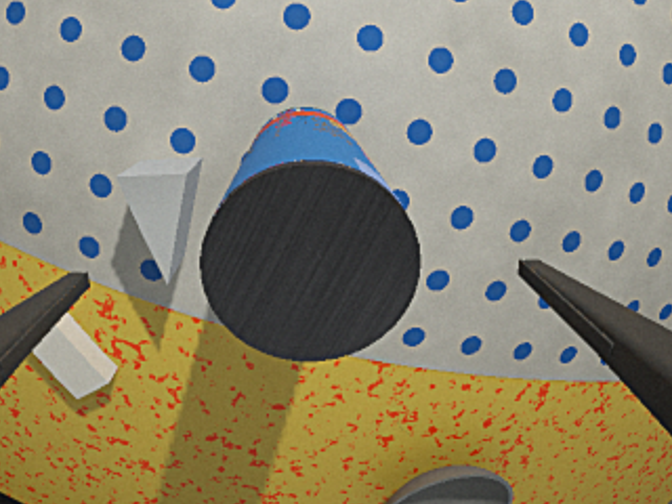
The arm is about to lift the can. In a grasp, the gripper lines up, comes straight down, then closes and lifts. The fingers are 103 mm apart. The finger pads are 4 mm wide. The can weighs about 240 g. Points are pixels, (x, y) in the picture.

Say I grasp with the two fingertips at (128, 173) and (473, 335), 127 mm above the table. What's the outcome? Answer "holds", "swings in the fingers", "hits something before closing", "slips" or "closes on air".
holds
